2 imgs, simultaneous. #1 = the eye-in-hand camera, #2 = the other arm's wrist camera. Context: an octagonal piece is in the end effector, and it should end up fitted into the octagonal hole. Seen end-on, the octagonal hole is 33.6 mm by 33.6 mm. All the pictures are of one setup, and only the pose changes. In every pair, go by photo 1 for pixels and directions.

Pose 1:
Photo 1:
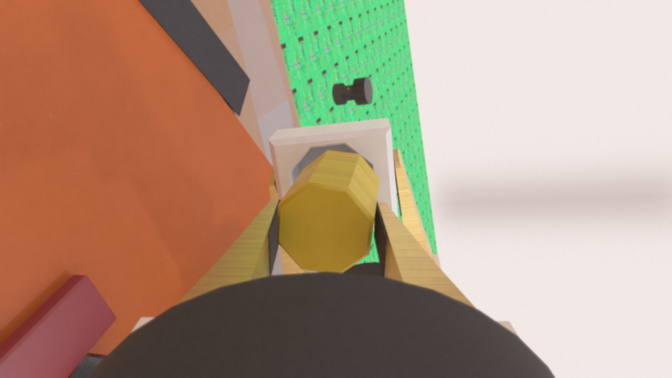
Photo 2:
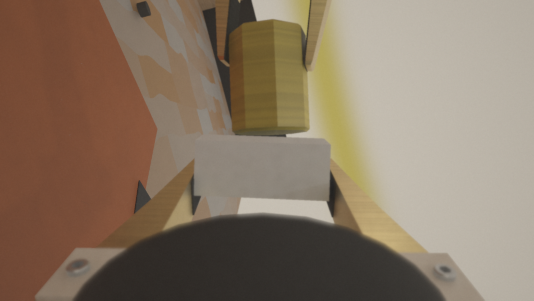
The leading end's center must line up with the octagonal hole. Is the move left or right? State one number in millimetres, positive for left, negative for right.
3.3
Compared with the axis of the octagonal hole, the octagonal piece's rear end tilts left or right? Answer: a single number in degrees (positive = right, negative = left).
-4.3

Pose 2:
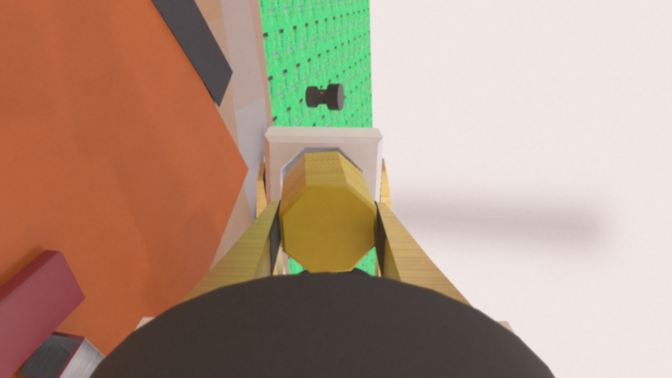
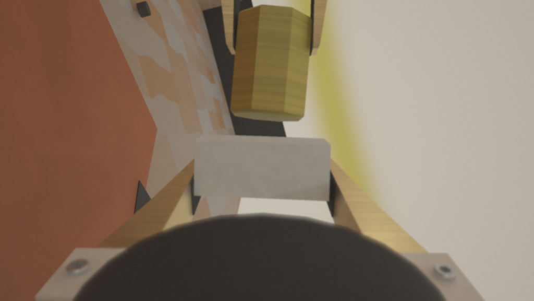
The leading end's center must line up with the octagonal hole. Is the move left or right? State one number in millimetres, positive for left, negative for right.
0.9
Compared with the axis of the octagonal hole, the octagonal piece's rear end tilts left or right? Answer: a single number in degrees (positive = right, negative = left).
2.8

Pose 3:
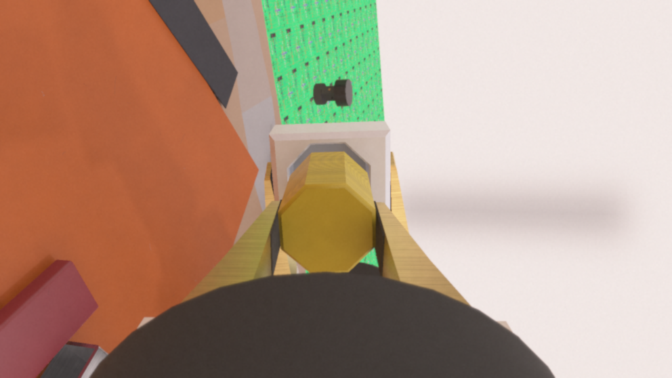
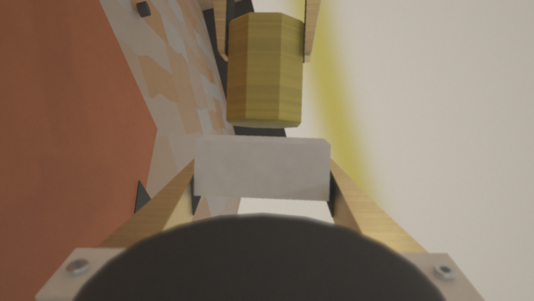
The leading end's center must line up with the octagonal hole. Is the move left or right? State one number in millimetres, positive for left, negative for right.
0.0
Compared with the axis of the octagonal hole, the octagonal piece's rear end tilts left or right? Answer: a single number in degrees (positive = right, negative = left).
-0.4

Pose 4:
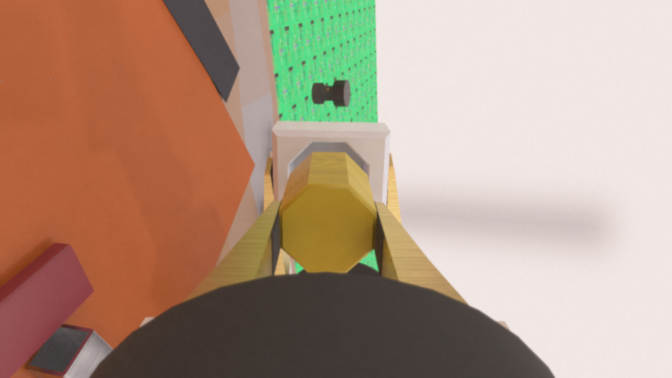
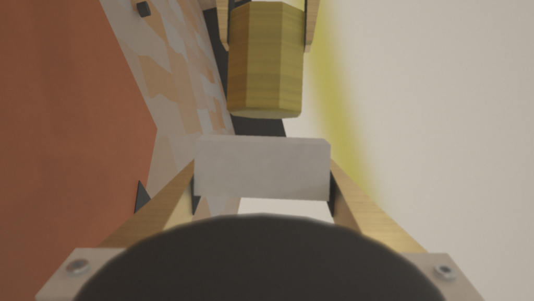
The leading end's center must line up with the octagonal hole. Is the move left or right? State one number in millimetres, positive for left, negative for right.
0.0
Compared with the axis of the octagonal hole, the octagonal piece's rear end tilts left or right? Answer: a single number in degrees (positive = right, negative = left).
0.0

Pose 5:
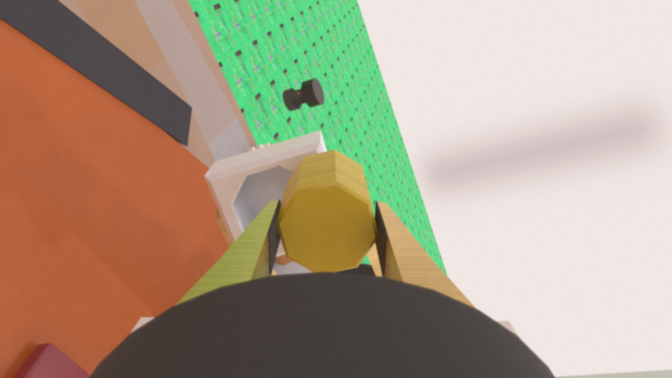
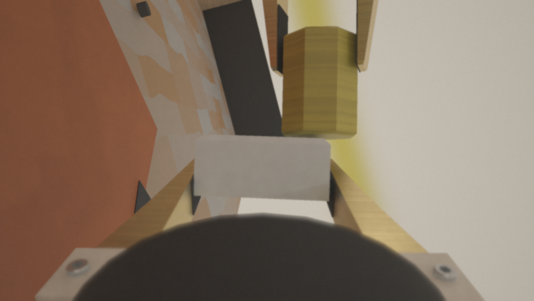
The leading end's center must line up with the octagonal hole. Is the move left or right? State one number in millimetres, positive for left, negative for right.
20.7
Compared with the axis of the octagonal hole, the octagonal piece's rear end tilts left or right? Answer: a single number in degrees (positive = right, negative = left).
-1.4

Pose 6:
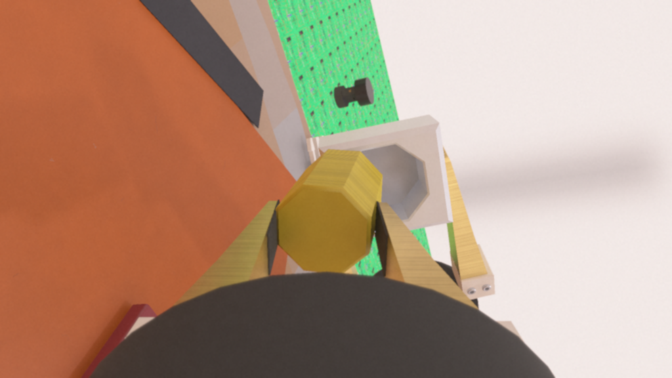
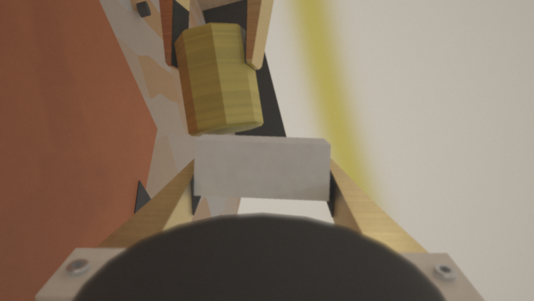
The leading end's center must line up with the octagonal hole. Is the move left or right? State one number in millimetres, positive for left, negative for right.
-16.8
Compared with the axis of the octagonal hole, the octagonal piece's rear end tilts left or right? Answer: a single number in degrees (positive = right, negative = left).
-11.2
